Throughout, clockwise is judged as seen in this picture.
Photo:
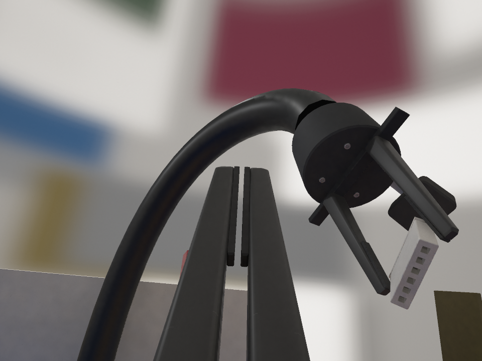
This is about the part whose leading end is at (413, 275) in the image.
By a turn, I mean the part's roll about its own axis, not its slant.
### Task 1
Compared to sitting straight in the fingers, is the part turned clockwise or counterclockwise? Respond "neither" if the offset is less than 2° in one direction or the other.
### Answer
Counterclockwise
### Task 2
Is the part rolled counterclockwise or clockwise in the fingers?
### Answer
Counterclockwise
